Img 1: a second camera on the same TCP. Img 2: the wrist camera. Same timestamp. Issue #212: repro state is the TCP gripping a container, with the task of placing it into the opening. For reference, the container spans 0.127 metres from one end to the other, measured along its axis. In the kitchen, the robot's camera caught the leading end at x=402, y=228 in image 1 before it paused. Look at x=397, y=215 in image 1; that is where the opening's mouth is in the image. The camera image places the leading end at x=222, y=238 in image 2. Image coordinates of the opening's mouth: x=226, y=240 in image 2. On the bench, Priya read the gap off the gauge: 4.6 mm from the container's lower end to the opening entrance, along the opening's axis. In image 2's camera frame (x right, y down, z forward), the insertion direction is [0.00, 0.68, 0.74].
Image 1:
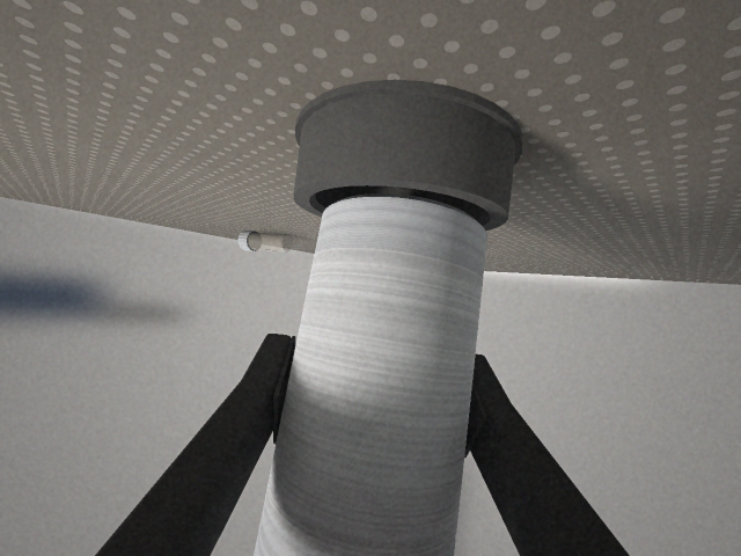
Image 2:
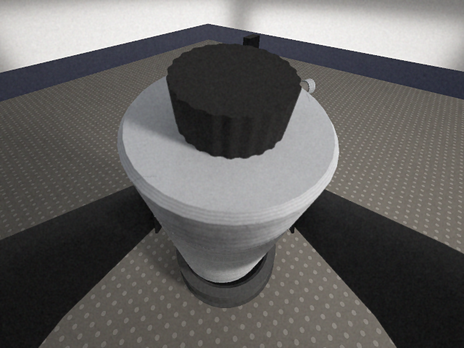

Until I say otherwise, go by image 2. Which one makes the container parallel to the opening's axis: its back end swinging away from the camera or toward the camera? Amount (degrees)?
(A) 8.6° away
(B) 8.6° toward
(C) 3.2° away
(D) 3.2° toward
A
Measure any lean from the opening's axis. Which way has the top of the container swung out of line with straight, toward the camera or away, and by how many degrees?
Toward the camera, 8.6°
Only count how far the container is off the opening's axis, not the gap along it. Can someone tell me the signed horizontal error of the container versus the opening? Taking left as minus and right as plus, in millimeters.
-3 mm
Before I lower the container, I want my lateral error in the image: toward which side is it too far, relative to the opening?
The left.
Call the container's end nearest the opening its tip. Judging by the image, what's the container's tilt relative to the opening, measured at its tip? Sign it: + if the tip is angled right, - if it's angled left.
-2.8°
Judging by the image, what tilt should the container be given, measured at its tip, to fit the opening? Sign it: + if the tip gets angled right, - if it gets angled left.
2.8°
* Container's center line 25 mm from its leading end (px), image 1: x=392, y=293
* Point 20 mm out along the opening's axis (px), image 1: x=391, y=268
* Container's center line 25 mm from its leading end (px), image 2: x=223, y=227
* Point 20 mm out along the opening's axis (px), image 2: x=225, y=228
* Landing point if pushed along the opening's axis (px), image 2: x=222, y=240
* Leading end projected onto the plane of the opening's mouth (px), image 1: x=404, y=216
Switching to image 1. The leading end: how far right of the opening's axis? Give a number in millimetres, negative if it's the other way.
3
